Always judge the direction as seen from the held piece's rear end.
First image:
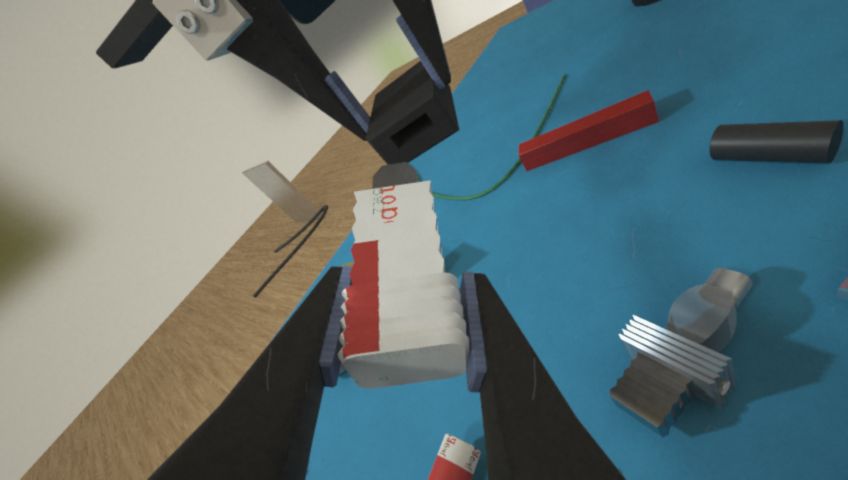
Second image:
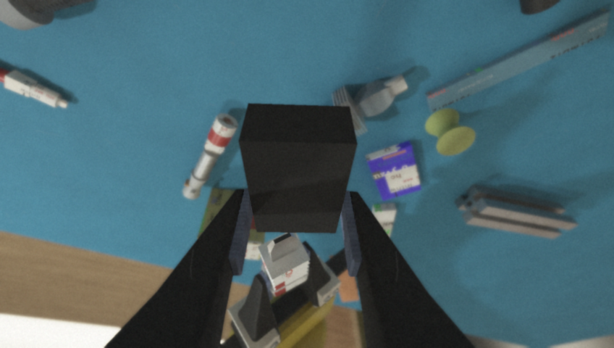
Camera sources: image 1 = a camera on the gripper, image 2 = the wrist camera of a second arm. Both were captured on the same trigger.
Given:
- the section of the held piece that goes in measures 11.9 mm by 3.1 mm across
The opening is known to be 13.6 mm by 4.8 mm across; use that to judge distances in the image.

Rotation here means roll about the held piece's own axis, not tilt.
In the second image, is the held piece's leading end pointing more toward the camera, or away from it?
Toward
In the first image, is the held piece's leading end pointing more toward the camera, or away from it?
Away
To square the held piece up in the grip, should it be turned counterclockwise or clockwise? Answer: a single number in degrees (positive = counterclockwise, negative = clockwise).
-10
